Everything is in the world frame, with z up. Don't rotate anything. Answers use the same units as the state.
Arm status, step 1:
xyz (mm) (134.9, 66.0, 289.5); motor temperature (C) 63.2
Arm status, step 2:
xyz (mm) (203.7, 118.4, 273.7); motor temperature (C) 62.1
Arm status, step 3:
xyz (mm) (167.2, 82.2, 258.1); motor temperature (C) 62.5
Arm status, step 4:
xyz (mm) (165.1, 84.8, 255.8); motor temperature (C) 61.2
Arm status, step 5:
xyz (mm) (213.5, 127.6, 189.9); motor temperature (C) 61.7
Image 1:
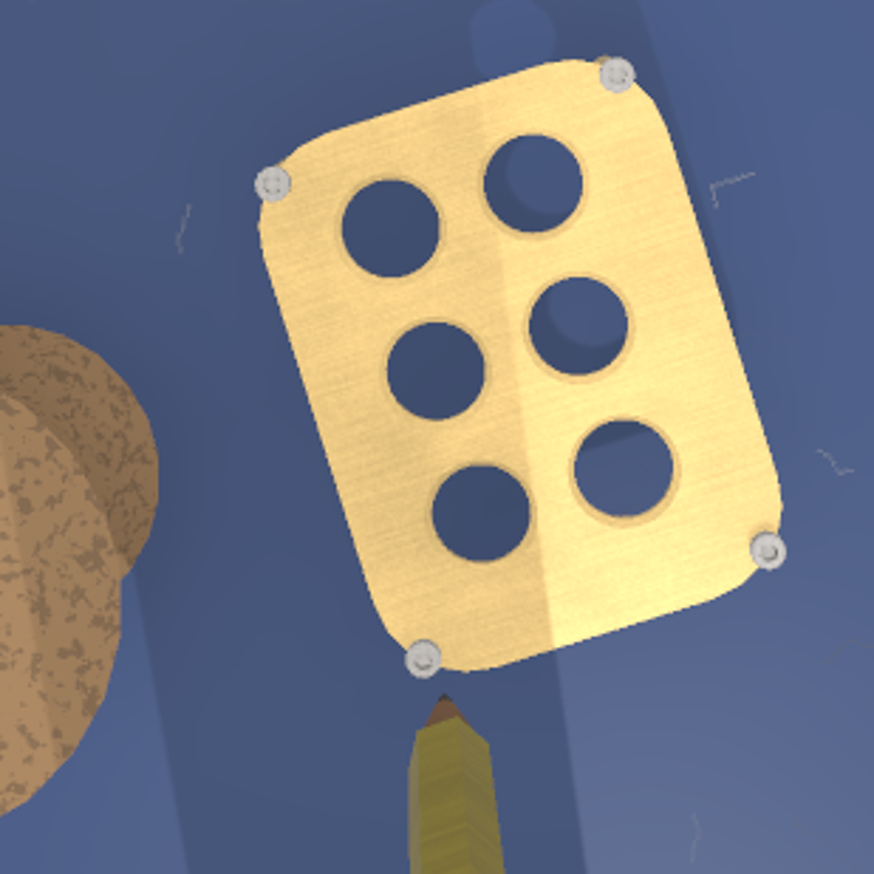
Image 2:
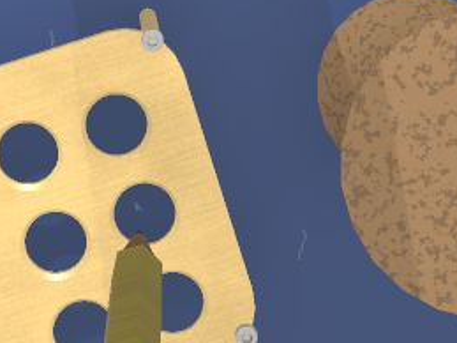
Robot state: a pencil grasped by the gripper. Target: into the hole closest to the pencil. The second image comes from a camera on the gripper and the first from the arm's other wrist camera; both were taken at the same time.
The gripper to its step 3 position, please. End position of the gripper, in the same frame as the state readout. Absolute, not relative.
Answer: (167.2, 82.2, 258.1)
